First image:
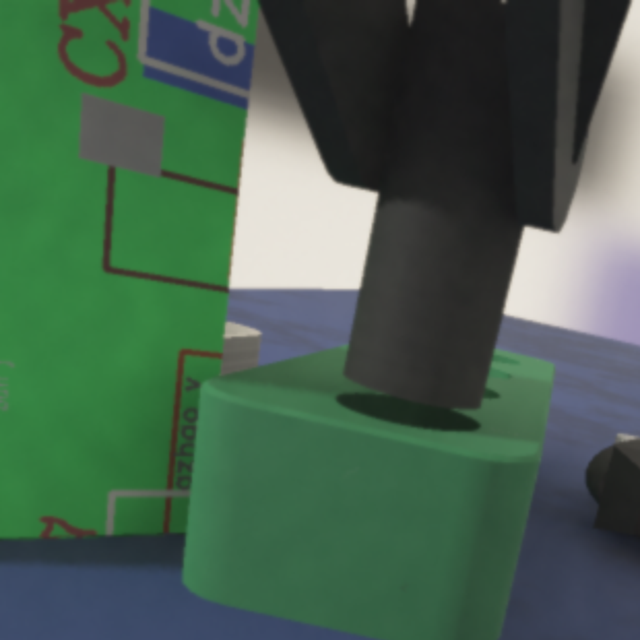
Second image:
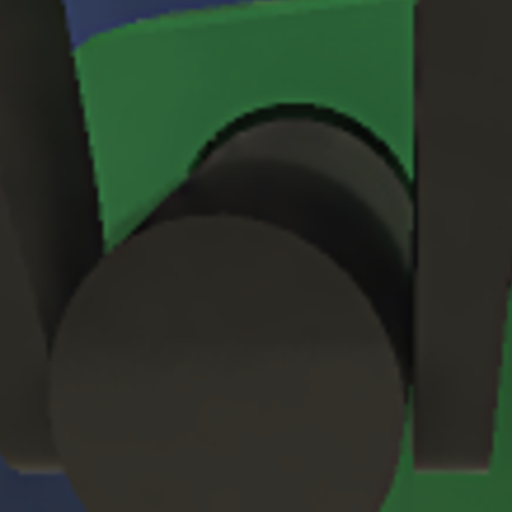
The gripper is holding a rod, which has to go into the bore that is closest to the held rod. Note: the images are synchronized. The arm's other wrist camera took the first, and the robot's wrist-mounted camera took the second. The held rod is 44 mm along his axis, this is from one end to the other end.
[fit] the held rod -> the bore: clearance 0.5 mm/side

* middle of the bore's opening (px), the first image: (409, 411)
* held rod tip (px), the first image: (413, 389)
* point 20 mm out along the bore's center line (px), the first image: (436, 256)
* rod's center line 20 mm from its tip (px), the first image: (447, 234)
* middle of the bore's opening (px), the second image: (299, 255)
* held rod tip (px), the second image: (298, 265)
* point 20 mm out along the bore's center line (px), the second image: (284, 302)
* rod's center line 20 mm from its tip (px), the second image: (271, 321)
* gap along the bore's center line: 2.9 mm
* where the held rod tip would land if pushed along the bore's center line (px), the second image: (300, 259)
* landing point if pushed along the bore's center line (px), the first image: (409, 411)
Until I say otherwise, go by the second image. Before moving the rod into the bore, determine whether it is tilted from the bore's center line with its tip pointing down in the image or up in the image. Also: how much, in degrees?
up, 1°
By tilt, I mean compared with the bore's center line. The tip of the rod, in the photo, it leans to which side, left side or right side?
right
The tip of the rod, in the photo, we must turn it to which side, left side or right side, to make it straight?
left
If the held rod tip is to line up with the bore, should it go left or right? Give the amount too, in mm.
left, 0.1 mm
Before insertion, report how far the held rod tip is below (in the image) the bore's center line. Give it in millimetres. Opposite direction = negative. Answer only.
0.3
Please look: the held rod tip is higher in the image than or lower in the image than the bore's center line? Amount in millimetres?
lower, 0.3 mm
